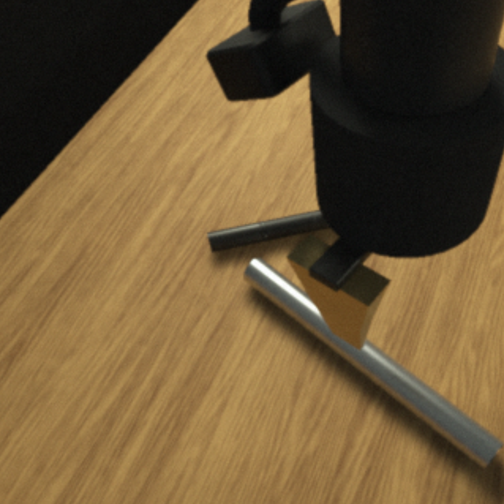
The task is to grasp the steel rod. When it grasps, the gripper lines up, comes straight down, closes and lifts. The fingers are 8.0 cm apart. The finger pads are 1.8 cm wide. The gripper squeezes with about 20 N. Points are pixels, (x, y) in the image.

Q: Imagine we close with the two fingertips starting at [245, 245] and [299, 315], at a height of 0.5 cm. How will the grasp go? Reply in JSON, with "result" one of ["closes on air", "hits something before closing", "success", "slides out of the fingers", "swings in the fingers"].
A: {"result": "hits something before closing"}
